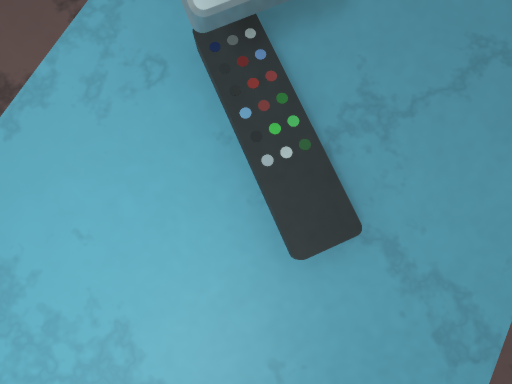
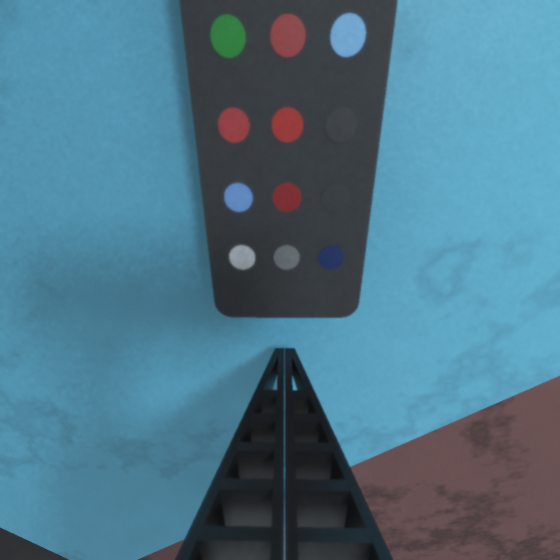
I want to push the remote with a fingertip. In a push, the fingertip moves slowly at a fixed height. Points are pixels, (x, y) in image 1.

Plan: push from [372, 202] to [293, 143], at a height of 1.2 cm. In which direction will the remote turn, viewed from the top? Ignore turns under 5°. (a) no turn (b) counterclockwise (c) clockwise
c
